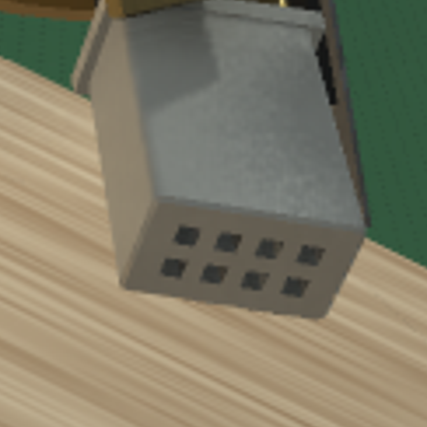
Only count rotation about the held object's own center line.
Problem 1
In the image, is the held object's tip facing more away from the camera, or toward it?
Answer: Toward
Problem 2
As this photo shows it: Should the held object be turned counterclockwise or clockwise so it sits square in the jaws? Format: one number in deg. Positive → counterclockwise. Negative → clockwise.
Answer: 28
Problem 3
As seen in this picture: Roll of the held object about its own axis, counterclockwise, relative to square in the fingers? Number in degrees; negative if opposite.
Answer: -28
